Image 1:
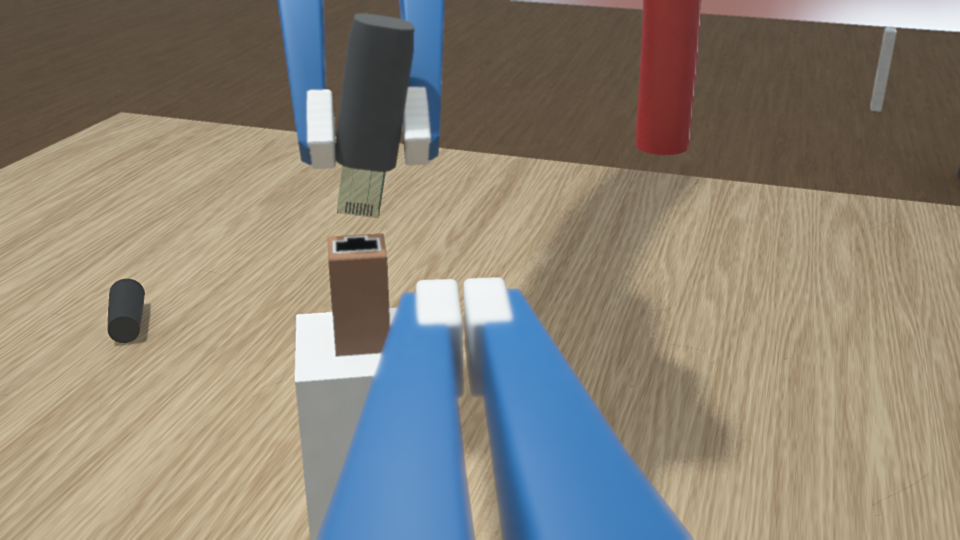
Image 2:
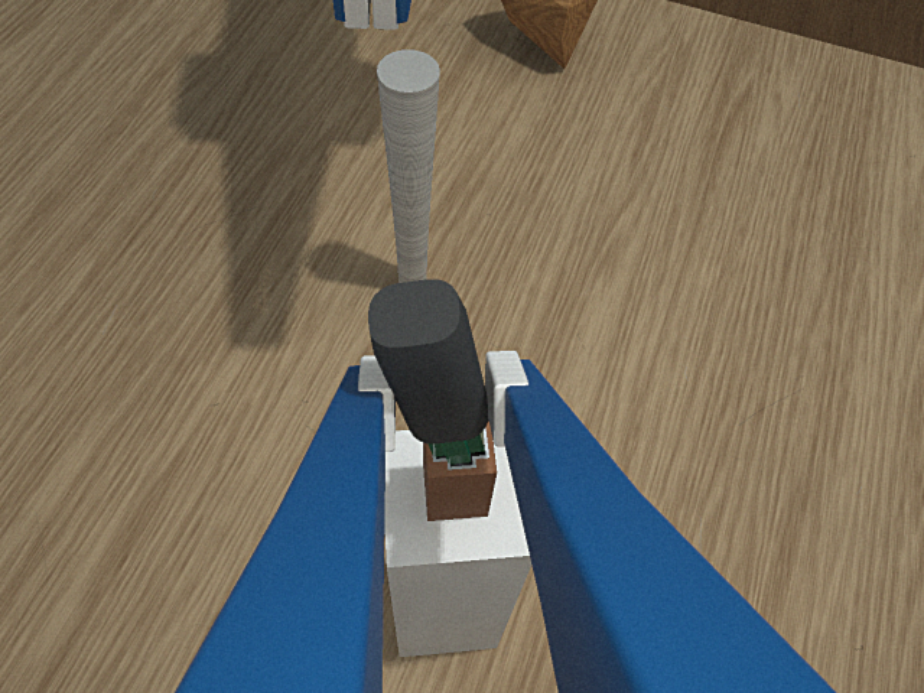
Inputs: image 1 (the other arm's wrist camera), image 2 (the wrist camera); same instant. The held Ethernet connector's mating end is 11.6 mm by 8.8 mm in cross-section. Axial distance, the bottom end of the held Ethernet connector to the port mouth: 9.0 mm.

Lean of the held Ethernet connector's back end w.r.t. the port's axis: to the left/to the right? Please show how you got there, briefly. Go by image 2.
Tip at (458,440)
50 mm back along its center line: (417,324)
If it were straight, that would be at (469,320)
The difference has a component of 51.3 px to the left
At about 5.86 px/mm, that's 51.3 / 5.86 = 8.8 mm
Its back end leans asin(8.8 / 50) = 10° that way, so its tip points to the right
Final answer: Left
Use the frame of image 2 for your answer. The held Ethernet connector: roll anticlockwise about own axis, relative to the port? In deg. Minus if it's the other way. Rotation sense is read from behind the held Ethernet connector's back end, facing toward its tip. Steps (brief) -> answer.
Across its tip, its midline runs from (432,443) to (484,437)
Matched to the port, that would run from (433,444) to (483,437)
So it's rolled about 2° clockwise
Final answer: -2
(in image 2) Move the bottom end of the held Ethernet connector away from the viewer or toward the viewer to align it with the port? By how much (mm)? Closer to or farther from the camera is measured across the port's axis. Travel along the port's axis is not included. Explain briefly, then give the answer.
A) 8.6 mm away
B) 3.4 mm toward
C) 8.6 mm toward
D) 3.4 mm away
Image 2: tip at (458,440), port at (459,443)
Image 1: tip at (357,211), port at (356,245)
Let g be the gap along the axis, d the offset away from image 2's camera, and s the offset to the right in image 2
s ≈ -0.3 mm
In image 2 it looks 0.6 mm out along the axis: 0.41 g + 0.91 d = 0.6
In image 1 it looks 9.5 mm out along the axis: 0.91 g - 0.42 d + 0.07 s = 9.5
Solving: g = 8.9 mm, d = -3.4 mm
Final answer: D
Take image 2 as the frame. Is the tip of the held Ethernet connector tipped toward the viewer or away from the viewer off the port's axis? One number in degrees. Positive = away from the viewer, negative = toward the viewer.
1
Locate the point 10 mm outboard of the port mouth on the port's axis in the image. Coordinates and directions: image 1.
(354,213)
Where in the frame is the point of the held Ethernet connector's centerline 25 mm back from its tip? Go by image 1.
(369,127)
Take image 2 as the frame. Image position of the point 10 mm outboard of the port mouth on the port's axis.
(461,425)
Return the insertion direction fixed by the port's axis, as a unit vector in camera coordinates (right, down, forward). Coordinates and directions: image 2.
[-0.04, 0.52, 0.86]
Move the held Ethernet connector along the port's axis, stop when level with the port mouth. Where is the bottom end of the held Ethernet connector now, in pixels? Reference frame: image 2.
(457,456)
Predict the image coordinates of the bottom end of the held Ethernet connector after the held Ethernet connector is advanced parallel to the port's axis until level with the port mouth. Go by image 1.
(359,240)
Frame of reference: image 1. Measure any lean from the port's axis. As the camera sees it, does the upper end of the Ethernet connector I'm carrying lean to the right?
Yes
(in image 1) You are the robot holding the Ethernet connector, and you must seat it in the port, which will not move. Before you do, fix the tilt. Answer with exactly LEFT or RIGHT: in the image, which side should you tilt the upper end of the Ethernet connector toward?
LEFT
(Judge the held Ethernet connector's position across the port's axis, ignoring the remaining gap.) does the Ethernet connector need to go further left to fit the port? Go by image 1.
yes
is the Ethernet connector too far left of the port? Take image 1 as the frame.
no
